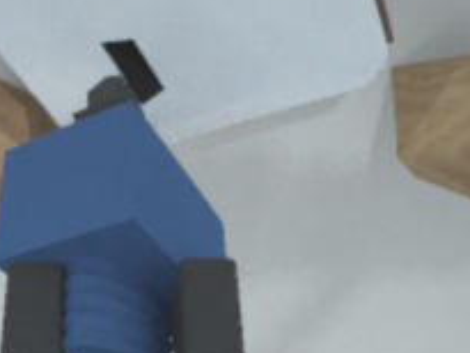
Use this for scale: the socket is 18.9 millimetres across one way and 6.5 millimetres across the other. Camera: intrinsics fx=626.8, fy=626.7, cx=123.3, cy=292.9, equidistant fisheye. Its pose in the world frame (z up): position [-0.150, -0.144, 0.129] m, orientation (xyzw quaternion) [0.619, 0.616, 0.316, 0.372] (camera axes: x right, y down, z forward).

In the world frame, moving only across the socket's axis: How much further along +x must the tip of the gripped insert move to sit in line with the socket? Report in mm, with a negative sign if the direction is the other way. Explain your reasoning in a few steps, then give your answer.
Move right ≈ 2.2 mm, along [0.11, 0.99, 0.00]
Move farther from the camera ≈ -1.4 mm, along [0.99, -0.11, 0.00]
x: 2.2 × 0.11 + -1.4 × 0.99 = -1.1 mm
So: -1.1

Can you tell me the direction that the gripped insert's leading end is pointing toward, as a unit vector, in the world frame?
[-0.07, -0.06, -1.00]

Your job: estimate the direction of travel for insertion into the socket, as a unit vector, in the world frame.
[0.00, 0.00, -1.00]

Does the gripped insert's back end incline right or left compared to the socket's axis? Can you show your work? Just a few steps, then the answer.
Leading end at (122,87)
50 mm back along its center line: (122,311)
If it were straight, that would be at (100,299)
The difference has a component of 23.2 px right
At about 6.44 px/mm, that's 23.2 / 6.44 = 3.6 mm
Its back end leans asin(3.6 / 50) = 4° that way, so its leading end points left
So: Right

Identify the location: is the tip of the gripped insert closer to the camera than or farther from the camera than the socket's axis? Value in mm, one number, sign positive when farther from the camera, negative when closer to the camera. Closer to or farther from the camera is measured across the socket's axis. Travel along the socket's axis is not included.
1.4

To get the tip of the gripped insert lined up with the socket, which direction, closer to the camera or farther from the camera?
Closer

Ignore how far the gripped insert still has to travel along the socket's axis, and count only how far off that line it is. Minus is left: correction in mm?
2.2 mm

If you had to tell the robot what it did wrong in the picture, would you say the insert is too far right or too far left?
I'd say it's too far left.

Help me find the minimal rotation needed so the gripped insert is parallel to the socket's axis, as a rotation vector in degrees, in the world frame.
[4, -4, 0]

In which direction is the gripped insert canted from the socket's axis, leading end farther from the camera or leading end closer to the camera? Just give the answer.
Closer

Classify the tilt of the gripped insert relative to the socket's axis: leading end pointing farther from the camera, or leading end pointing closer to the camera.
Closer
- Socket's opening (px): (135,70)
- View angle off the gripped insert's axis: 44°
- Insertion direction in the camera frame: [0.07, -0.85, 0.52]
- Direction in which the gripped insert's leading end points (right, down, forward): [0.00, -0.89, 0.46]
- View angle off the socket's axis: 38°
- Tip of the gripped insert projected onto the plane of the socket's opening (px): (124,74)
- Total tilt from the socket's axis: 6°
